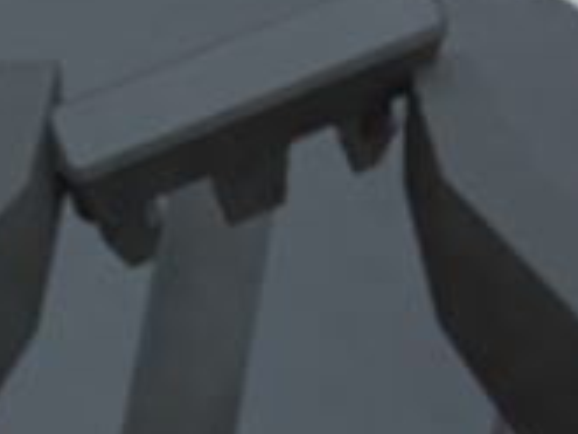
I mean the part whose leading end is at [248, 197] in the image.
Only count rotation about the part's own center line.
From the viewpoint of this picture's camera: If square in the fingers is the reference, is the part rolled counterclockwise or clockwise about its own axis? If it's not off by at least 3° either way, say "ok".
Counterclockwise
